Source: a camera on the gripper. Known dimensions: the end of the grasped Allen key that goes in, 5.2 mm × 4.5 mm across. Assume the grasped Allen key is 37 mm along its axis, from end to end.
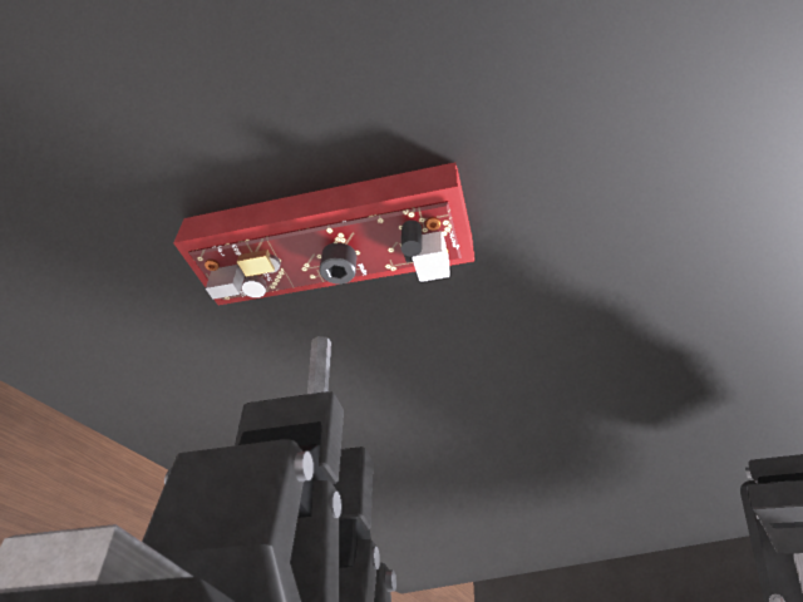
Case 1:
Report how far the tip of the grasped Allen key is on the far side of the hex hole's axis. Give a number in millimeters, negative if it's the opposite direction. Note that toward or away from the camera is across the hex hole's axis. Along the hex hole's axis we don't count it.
0.5
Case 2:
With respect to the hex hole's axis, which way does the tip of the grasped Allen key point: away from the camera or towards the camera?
towards
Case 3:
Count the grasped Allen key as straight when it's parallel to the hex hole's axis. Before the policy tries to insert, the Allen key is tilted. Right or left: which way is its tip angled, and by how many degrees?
Left, 3 degrees
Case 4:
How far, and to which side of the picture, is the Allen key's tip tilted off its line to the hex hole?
3° to the left
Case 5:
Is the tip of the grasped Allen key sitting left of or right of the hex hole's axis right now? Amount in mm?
left, 1.8 mm
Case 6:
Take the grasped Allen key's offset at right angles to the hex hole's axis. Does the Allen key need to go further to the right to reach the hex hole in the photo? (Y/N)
Y
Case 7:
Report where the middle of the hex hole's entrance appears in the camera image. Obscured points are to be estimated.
[337, 272]
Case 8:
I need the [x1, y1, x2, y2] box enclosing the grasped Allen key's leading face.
[312, 335, 330, 344]
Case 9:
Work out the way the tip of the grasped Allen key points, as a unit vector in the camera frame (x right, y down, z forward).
[-0.02, -0.81, 0.58]
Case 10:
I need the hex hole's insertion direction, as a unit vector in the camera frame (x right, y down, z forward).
[0.01, -0.73, 0.68]
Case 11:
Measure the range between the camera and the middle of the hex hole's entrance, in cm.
17.0 cm
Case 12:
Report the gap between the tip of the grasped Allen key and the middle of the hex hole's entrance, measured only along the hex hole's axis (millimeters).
25.6 mm
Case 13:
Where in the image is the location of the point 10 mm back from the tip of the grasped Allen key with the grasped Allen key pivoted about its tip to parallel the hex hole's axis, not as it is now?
[317, 371]
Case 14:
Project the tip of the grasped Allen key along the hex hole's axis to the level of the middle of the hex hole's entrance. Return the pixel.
[330, 272]
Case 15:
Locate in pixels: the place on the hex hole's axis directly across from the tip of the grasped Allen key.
[328, 339]
